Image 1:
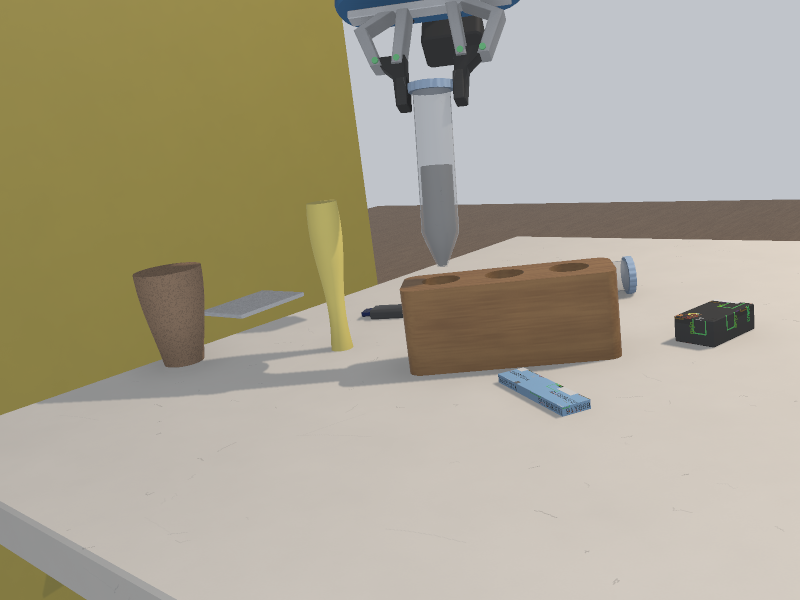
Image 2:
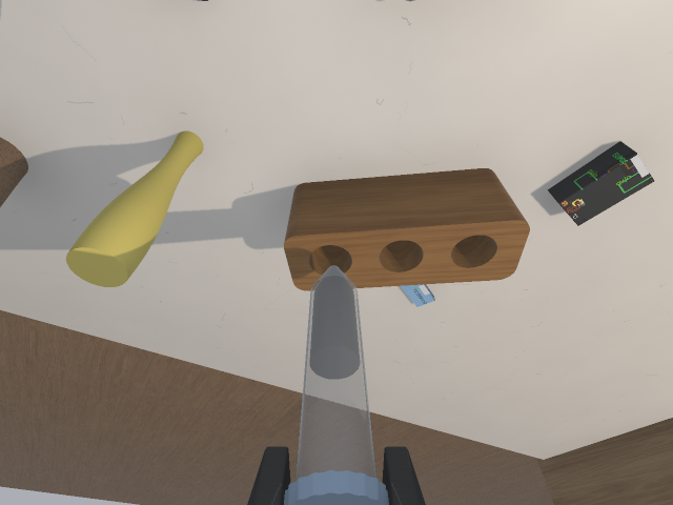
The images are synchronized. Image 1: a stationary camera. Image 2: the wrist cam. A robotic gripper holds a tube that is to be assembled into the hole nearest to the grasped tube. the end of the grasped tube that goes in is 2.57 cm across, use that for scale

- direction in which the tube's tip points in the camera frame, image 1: [0.07, 0.99, 0.08]
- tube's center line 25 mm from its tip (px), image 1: [440, 230]
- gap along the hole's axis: 8.9 mm
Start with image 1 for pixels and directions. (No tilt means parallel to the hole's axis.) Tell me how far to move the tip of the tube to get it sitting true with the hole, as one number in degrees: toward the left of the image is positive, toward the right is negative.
-3°
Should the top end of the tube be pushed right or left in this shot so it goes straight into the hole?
Left.
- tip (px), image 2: [333, 269]
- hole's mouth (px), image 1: [440, 280]
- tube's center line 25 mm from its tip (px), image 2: [334, 297]
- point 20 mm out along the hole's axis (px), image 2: [329, 285]
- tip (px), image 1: [442, 266]
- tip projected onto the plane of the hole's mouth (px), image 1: [444, 279]
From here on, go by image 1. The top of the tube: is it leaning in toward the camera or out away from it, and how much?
Out away from the camera, 9 degrees
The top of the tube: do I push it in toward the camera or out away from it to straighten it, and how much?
In toward the camera, 9 degrees
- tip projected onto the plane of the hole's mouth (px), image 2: [334, 259]
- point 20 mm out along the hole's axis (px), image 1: [437, 251]
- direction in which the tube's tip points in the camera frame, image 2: [-0.01, -0.55, 0.84]
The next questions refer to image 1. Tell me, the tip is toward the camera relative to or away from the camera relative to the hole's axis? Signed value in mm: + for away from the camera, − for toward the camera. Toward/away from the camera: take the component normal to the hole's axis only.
1.3
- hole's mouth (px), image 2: [330, 261]
